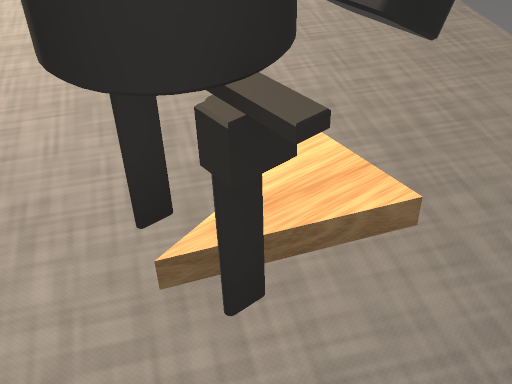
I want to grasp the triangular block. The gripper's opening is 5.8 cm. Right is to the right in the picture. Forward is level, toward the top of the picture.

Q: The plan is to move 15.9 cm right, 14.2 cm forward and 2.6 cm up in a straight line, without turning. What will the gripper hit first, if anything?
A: The triangular block
